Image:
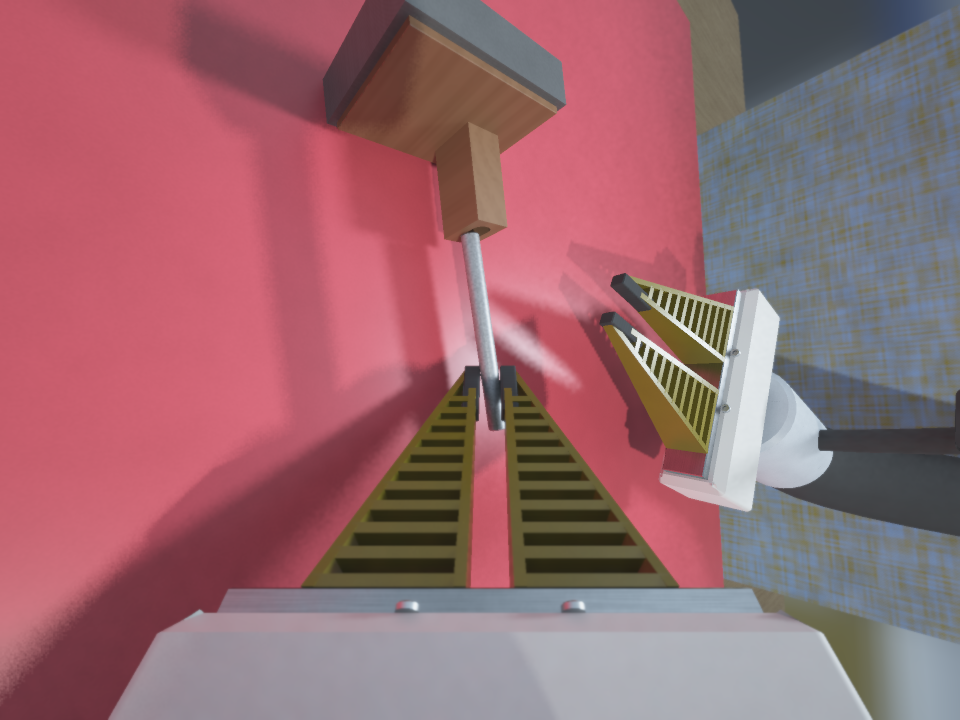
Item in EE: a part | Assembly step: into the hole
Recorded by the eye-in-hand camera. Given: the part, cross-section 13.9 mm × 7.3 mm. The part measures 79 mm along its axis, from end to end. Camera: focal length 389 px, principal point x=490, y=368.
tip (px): x=469, y=237
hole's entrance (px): x=475, y=233
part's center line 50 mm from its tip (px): x=487, y=359
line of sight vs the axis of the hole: 69°
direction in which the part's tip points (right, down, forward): [-0.14, -0.99, -0.03]
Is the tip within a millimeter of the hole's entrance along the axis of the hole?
yes
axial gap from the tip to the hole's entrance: 0.5 mm
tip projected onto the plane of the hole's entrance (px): x=469, y=236
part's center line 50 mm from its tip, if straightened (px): x=482, y=359
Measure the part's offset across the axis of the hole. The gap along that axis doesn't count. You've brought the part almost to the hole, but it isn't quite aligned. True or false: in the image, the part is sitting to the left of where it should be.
True
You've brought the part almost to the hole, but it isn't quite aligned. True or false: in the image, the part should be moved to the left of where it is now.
False
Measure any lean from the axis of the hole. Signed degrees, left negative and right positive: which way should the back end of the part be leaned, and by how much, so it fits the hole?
-2°
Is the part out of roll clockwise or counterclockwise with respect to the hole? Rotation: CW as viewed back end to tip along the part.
counterclockwise
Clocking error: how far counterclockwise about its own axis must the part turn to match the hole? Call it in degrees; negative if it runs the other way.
-41
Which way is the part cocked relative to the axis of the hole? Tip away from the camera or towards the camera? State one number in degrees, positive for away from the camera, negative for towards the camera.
-3
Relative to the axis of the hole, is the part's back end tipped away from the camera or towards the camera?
away
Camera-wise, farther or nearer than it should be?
Farther
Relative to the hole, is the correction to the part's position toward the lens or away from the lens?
Toward the lens
